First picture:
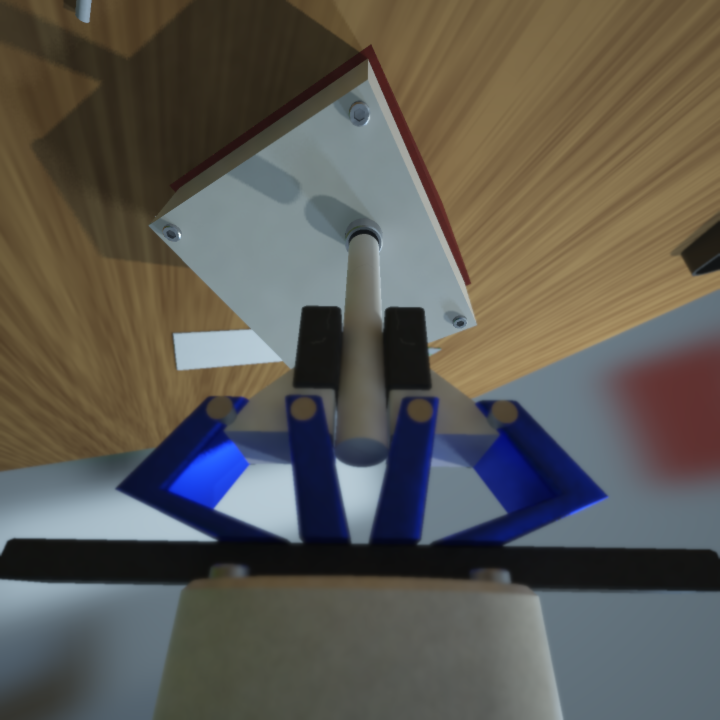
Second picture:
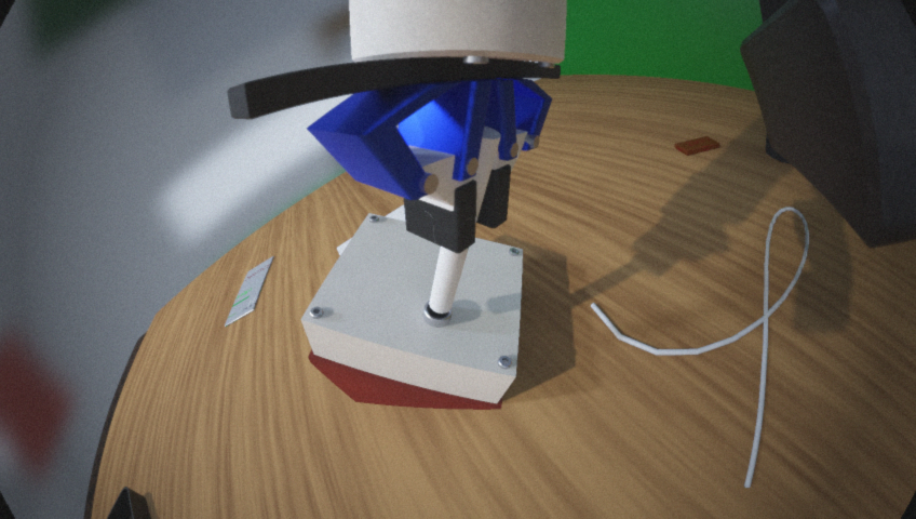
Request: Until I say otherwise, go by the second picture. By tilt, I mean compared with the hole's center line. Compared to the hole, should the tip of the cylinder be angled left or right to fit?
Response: Right.
